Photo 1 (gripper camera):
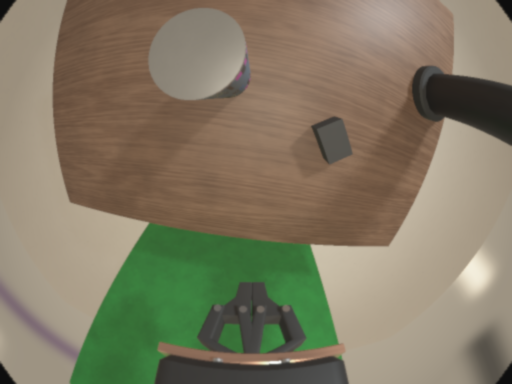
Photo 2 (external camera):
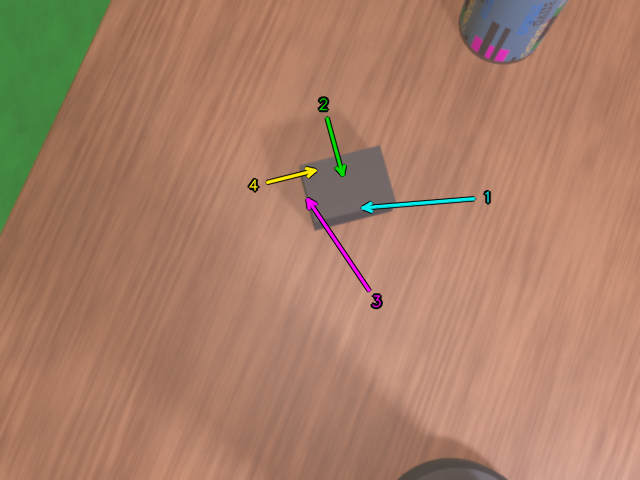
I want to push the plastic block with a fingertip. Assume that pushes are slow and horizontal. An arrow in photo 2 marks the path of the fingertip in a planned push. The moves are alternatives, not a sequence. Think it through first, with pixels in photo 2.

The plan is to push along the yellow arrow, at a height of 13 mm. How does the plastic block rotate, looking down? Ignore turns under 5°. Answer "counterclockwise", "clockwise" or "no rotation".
Center of mass: [346, 188]
Path: [267, 182] to [315, 170]
Looking along the push, its line passes 15 mm left of the center of mass.
Pushing on the left turns it clockwise.
Answer: clockwise

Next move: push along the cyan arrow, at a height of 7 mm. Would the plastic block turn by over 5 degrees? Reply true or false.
Center of mass: [346, 188]
Path: [473, 198] to [363, 207]
Looking along the push, its line passes 11 mm left of the center of mass.
Pushing on the left turns it clockwise.
Answer: true
